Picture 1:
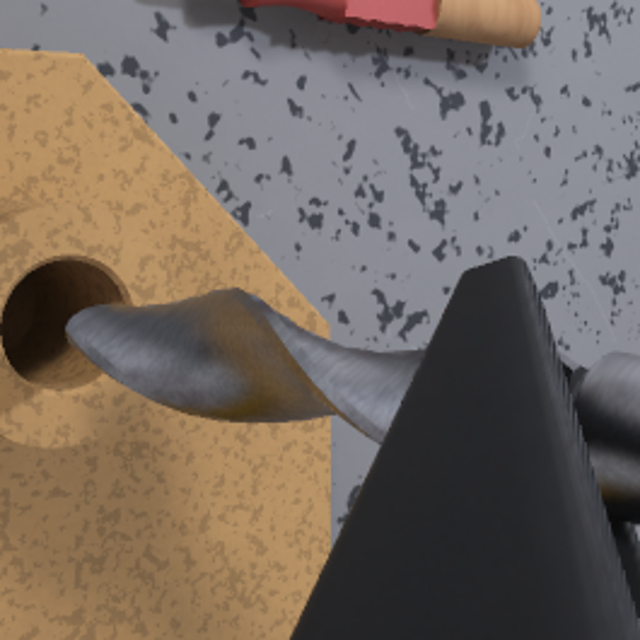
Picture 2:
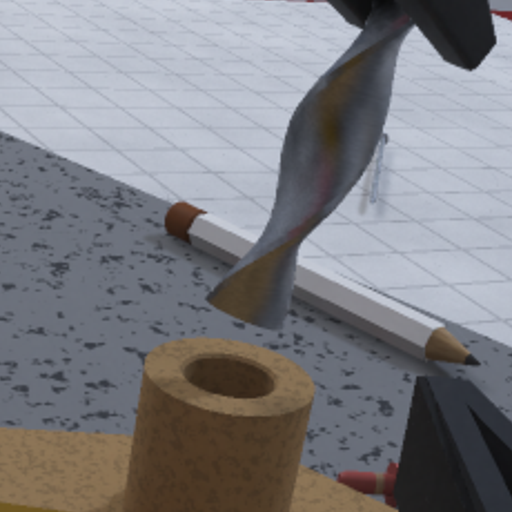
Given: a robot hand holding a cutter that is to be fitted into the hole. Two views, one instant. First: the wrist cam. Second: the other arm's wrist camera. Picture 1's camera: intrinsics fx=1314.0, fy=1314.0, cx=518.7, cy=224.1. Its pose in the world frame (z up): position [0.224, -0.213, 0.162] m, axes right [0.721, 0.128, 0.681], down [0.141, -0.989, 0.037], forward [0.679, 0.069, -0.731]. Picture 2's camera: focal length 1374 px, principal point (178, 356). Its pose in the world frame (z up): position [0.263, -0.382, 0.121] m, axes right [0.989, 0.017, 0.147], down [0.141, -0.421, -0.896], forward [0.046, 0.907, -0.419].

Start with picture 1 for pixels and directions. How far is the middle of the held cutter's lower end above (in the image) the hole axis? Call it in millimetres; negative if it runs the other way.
0.4

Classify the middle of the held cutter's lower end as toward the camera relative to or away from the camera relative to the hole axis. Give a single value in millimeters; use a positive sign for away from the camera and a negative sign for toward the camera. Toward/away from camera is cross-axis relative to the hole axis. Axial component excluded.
0.4

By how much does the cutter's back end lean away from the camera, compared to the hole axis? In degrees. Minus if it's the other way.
15

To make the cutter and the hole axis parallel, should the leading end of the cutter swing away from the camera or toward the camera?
away
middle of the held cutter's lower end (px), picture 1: (116, 331)
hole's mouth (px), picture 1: (68, 325)
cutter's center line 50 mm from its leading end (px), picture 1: (612, 433)
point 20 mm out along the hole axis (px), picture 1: (173, 348)
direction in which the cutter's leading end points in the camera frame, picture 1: [-0.84, -0.10, 0.54]
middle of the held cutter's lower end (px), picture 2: (244, 313)
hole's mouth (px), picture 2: (229, 374)
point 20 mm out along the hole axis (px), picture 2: (255, 233)
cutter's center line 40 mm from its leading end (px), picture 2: (385, 30)
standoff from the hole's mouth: 8.8 mm
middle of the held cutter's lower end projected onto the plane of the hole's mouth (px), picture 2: (233, 374)
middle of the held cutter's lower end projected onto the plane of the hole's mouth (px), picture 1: (73, 322)

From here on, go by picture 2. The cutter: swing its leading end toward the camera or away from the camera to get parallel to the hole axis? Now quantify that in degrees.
0 degrees

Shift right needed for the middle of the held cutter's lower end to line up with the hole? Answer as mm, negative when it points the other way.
-0.4

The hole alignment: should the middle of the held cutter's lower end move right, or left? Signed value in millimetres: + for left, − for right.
0.4
